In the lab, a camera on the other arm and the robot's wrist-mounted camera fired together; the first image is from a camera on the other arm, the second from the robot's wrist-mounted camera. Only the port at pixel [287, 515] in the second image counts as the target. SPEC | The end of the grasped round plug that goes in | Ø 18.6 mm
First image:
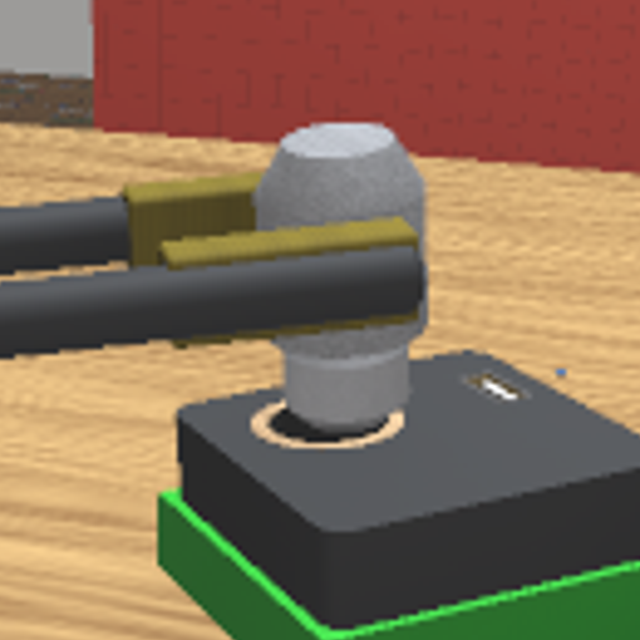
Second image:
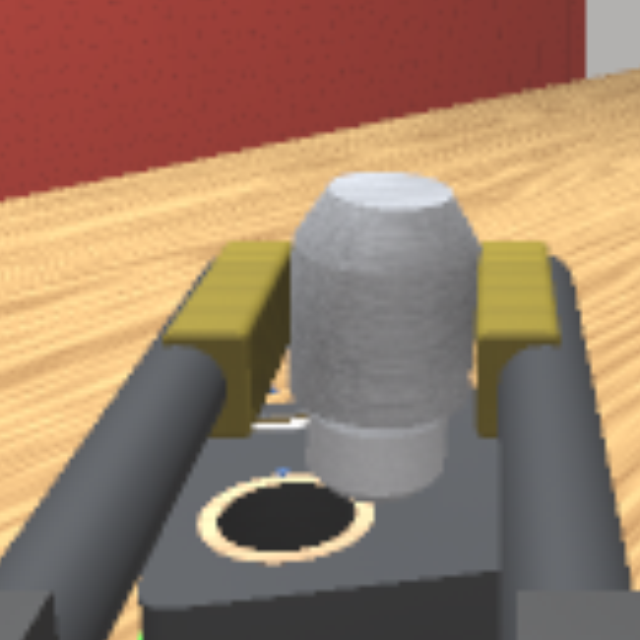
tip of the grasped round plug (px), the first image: [347, 412]
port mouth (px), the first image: [327, 421]
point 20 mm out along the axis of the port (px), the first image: [324, 296]
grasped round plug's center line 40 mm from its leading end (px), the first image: [338, 148]
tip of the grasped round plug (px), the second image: [374, 478]
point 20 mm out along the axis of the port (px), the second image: [279, 381]
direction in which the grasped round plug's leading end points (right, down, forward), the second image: [-0.08, 0.94, 0.33]
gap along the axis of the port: 0.0056 m
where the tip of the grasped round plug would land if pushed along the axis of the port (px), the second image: [375, 514]
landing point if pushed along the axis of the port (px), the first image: [348, 447]
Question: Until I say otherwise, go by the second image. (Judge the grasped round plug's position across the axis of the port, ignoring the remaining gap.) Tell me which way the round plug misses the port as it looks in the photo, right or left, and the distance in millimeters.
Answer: Right, 12.0 millimeters
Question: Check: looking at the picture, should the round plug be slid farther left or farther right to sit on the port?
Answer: Farther left
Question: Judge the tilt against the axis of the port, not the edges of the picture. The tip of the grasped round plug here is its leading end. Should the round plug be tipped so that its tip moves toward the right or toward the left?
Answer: Its tip should move toward the right.
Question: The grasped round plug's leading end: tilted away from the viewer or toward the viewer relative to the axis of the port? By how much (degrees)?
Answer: away, 3°
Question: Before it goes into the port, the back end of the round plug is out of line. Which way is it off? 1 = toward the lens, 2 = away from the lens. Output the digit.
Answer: 1
